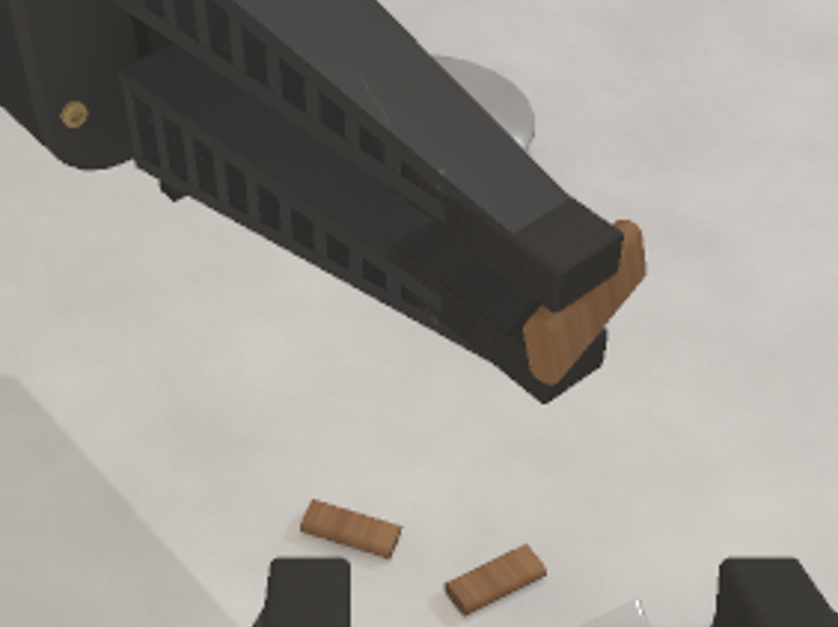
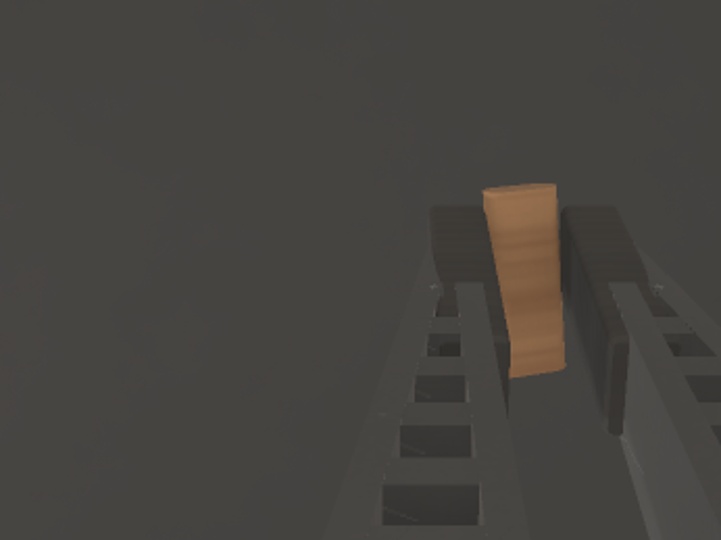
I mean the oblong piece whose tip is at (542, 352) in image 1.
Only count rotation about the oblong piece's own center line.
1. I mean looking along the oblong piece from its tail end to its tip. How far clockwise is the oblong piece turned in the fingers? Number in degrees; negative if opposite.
+16

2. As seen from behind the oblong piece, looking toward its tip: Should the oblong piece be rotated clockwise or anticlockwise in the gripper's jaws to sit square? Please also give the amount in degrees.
Anticlockwise, 16 degrees
